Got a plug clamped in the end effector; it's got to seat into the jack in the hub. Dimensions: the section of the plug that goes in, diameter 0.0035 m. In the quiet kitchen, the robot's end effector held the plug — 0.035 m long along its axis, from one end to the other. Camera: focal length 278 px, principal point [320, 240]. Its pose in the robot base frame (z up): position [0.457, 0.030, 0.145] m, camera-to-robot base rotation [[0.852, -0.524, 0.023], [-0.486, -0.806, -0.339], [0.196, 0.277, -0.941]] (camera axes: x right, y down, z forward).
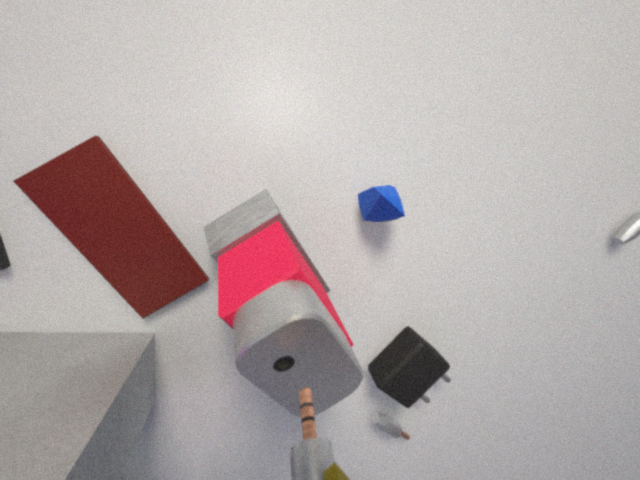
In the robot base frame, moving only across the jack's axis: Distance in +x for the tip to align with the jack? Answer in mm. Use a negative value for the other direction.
-2.8

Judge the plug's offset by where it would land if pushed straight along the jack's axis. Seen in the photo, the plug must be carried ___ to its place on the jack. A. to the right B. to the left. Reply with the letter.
B

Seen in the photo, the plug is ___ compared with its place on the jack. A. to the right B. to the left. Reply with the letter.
A

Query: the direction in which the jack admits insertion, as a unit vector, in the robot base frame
[0.00, 0.23, -0.97]

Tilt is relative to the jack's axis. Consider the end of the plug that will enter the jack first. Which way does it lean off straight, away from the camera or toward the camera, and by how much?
Toward the camera, 4°

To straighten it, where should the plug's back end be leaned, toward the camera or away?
It should be leaned toward the camera.

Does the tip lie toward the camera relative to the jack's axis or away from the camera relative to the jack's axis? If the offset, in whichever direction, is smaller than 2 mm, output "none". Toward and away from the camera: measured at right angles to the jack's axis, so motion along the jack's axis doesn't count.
away

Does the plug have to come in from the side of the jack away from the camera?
Yes

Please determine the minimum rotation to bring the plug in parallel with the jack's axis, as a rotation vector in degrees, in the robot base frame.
[-1, 10, 2]

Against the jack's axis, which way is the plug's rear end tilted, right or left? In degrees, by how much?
10° left

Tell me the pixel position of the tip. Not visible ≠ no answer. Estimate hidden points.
[304, 390]

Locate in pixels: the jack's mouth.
[284, 363]

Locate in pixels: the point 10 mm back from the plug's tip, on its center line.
[309, 429]

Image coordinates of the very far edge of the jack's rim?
[285, 368]

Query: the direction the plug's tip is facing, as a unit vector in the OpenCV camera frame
[-0.15, -0.55, 0.82]

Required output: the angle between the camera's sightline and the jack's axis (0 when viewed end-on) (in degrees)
53

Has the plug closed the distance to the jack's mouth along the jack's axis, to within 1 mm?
no

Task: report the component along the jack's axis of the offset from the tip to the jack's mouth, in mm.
8.6

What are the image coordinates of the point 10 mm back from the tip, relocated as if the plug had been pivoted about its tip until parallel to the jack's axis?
[315, 425]

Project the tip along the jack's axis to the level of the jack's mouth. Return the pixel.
[297, 364]

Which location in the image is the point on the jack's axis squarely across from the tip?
[290, 389]
